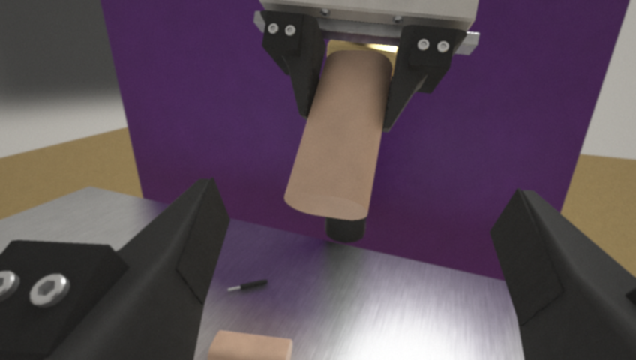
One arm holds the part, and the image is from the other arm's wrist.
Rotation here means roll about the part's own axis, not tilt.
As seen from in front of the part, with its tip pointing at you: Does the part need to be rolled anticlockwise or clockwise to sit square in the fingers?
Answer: clockwise
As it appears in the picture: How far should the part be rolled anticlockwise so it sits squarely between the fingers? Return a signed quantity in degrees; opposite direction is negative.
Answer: -7
